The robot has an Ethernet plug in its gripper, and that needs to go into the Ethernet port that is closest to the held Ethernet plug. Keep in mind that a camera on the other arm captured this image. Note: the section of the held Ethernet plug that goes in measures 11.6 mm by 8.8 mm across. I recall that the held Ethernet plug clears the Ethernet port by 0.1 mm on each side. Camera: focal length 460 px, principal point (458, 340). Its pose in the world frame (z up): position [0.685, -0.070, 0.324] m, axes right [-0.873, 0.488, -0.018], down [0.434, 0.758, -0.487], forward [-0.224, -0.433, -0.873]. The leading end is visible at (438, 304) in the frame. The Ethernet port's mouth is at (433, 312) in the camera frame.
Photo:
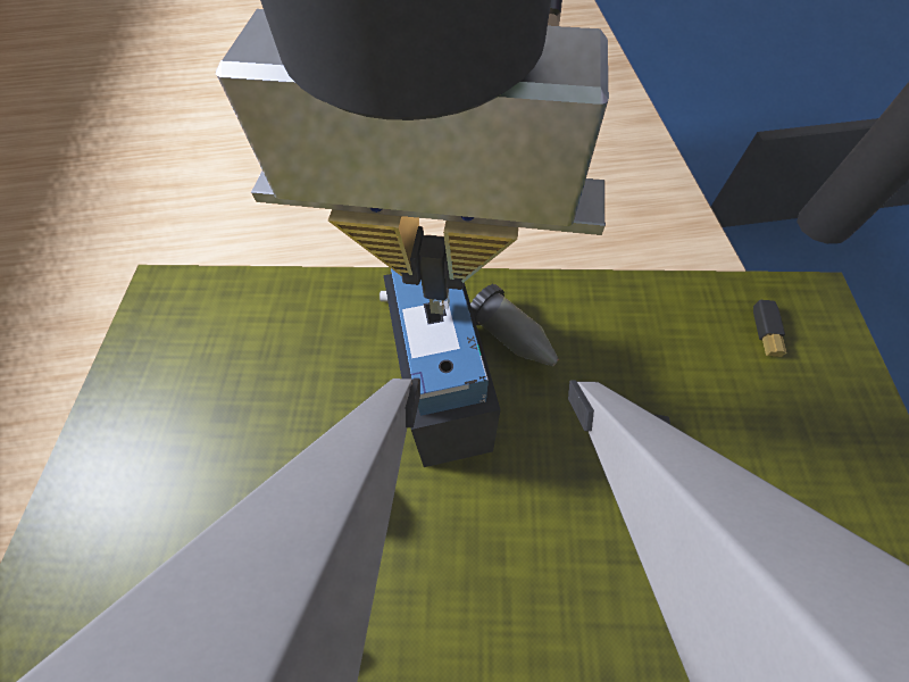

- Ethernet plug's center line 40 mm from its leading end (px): (434, 256)
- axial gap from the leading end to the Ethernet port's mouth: 6.7 mm
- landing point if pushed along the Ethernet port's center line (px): (439, 311)

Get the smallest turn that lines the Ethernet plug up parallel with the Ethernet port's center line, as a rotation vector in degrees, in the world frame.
[0, 0, 0]

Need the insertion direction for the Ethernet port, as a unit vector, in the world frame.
[0.00, 0.00, -1.00]

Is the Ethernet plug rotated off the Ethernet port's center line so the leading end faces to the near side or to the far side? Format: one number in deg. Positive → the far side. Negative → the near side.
0

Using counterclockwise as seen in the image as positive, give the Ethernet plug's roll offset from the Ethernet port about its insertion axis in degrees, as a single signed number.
-21

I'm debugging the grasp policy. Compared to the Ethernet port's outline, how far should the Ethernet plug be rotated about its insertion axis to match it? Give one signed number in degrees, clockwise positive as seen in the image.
-21°

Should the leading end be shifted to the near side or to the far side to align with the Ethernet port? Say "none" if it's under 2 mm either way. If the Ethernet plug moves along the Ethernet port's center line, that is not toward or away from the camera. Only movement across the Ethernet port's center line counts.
none
